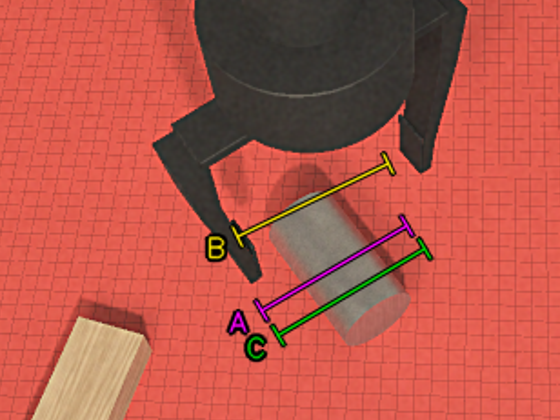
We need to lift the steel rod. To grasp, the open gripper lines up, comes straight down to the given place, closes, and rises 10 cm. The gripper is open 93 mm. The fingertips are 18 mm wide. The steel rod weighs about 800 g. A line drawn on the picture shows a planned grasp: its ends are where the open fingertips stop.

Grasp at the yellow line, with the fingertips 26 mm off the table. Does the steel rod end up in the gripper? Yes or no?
No
